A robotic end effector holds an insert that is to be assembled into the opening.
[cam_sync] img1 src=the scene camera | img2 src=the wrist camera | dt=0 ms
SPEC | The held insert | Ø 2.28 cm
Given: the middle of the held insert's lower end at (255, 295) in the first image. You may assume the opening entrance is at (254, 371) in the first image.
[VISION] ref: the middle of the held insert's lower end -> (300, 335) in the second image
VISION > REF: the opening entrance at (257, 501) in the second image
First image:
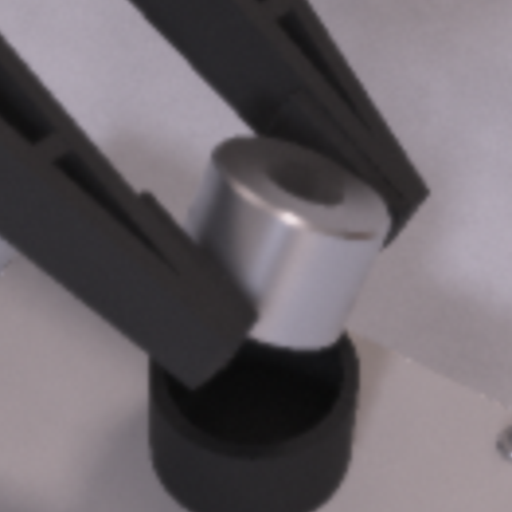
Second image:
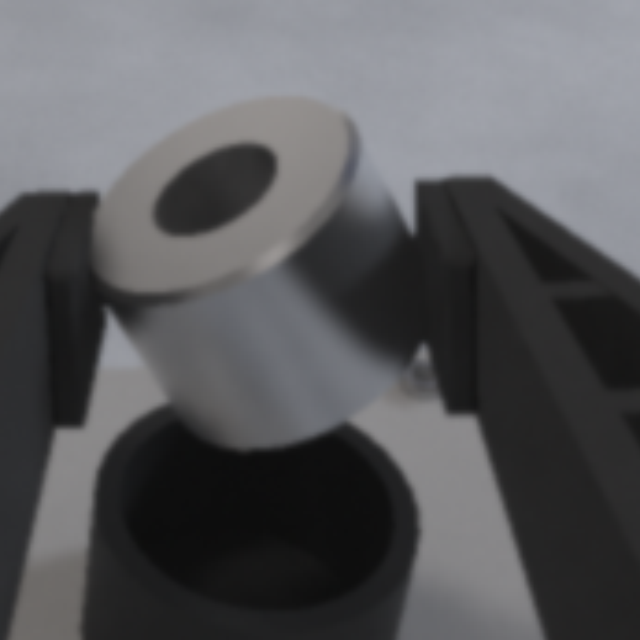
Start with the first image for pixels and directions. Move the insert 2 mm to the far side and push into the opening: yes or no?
No. Swing the insert's top 19° left and 26° to the near side, pivoting on its leading end. Then make that move, and push it straight in.
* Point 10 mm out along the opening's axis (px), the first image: (256, 322)
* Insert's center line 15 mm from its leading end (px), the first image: (302, 186)
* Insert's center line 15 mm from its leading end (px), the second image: (217, 193)
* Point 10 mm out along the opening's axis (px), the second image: (272, 410)
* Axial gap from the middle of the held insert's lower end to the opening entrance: 17 mm
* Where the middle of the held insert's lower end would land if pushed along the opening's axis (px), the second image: (273, 496)
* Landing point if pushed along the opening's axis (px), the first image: (251, 380)
